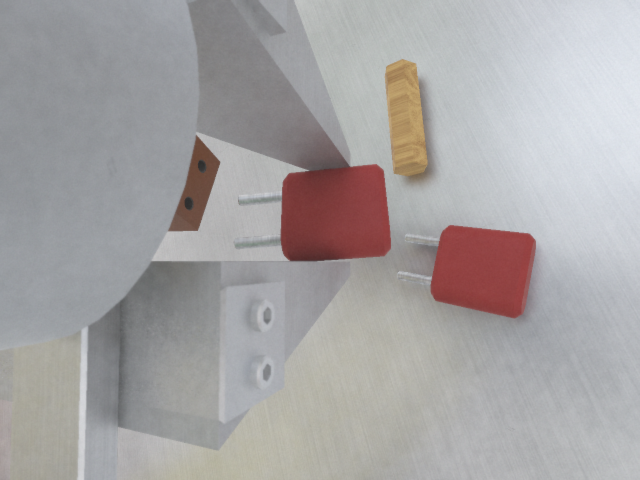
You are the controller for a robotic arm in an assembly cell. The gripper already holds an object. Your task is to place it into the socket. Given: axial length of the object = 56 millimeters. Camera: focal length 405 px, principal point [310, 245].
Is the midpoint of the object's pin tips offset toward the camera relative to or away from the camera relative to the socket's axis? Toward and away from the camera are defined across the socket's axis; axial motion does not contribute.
toward

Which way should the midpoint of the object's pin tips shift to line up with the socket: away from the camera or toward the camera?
away

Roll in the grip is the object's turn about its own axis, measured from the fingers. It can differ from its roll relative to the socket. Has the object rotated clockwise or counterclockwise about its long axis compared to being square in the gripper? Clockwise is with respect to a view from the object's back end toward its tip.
clockwise

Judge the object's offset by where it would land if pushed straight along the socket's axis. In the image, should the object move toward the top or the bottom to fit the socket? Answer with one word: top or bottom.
top

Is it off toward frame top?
No

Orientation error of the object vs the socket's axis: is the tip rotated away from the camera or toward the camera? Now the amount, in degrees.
toward, 16 degrees

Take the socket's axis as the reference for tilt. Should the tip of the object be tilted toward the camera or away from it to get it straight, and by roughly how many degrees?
Away from the camera, 16°

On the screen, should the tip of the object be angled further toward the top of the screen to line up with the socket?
Yes
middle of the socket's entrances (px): [195, 184]
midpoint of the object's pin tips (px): [237, 221]
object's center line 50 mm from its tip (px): [369, 209]
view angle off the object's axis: 72 degrees
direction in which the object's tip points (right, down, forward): [-0.99, 0.08, 0.14]
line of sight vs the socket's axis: 51 degrees
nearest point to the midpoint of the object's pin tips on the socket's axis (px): [247, 179]
